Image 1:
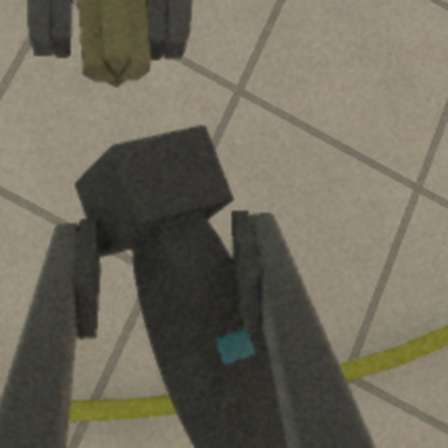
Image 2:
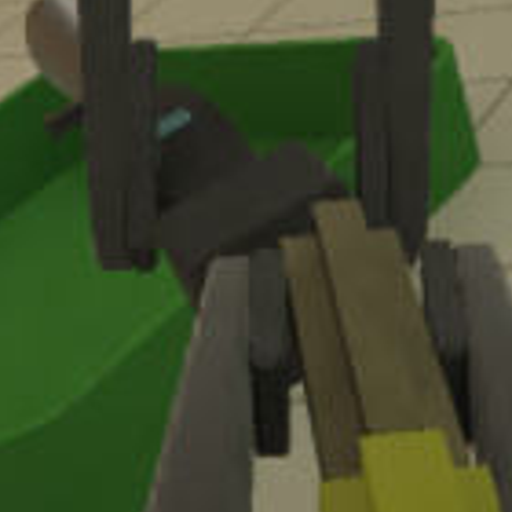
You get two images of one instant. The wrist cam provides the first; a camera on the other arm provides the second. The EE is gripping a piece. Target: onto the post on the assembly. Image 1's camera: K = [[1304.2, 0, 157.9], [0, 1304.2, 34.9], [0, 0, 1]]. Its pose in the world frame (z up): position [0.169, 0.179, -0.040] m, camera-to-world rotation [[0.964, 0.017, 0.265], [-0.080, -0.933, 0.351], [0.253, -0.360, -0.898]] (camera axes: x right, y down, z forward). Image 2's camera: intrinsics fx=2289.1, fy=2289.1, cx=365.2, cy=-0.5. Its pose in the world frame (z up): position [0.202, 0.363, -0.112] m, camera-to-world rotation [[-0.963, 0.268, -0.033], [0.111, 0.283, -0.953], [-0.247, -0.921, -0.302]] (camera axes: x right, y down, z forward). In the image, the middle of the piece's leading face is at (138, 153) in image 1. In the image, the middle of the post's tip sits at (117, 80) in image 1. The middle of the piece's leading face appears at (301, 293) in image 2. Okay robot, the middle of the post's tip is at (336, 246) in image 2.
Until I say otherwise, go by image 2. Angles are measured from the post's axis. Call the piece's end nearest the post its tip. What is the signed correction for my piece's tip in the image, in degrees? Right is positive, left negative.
-15°

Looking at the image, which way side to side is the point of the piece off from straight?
Right

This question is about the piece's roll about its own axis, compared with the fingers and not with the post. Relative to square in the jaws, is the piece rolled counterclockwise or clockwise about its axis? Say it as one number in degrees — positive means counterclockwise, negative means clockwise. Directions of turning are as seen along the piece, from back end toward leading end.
-25

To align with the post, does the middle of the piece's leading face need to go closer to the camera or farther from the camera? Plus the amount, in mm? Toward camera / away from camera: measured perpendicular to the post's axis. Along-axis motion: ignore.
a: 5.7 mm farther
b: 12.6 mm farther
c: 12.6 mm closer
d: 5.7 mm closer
d

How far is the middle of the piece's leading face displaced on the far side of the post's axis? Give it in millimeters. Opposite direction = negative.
+5.7

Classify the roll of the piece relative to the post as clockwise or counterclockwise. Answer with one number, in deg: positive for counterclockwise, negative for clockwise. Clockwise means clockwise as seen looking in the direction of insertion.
-21
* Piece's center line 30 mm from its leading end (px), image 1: (234, 414)
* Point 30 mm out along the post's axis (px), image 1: (138, 358)
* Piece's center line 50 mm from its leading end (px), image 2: (106, 87)
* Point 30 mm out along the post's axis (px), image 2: (297, 95)
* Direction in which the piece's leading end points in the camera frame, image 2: [0.37, 0.25, -0.90]
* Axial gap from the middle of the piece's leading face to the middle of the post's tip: 6.7 mm
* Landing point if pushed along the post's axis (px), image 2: (310, 334)
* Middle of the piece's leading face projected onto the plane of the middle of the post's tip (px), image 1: (134, 97)
